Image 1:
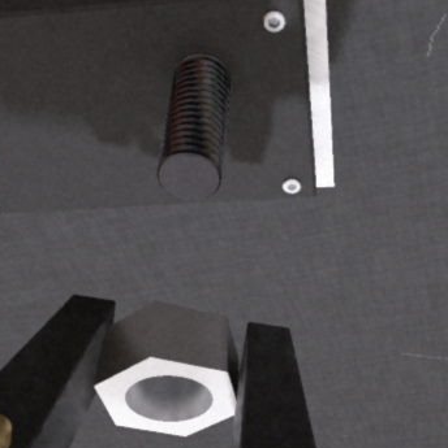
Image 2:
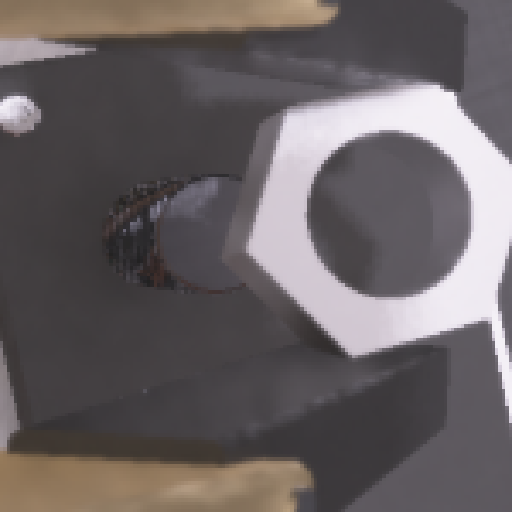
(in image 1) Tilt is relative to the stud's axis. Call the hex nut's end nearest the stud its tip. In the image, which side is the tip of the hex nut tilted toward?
Left
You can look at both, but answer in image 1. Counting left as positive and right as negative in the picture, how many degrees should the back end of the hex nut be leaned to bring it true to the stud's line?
4°
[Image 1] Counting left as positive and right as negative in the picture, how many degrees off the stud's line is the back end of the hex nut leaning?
-4°
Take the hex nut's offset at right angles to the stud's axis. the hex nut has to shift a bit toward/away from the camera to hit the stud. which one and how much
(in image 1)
toward, 3 mm
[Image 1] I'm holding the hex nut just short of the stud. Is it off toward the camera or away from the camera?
It's off away from the camera.
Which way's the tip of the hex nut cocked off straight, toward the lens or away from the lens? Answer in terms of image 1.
Away
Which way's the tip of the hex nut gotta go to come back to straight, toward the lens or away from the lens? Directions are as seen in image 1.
Toward
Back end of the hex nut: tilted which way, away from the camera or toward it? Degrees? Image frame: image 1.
Toward the camera, 2°
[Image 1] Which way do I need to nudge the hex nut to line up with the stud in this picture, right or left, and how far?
Left, 1 mm
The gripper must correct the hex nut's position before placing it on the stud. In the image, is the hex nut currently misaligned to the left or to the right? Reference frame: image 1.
To the right
